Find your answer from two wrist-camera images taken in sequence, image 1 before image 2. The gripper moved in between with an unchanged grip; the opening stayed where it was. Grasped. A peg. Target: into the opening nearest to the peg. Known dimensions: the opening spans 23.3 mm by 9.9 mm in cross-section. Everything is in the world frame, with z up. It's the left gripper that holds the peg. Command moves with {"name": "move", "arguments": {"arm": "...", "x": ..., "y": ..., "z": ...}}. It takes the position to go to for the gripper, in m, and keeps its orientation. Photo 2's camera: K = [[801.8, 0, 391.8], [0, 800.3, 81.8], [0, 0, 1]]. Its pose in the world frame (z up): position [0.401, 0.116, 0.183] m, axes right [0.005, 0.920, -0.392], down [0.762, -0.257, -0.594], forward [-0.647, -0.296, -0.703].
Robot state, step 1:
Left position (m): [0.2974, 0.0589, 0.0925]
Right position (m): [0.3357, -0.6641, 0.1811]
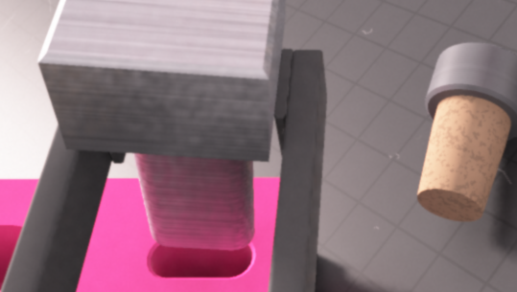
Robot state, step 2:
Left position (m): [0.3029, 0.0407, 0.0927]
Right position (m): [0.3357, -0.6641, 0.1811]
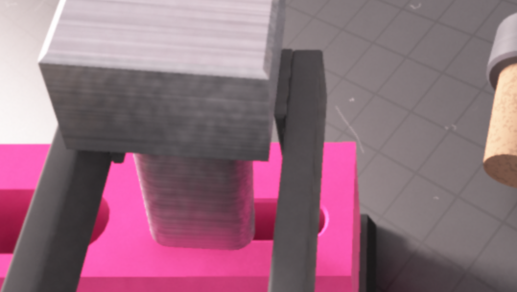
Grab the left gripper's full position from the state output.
[0.3029, 0.0407, 0.0927]
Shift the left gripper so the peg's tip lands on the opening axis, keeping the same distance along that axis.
{"name": "move", "arguments": {"arm": "left", "x": 0.2995, "y": 0.0547, "z": 0.0868}}
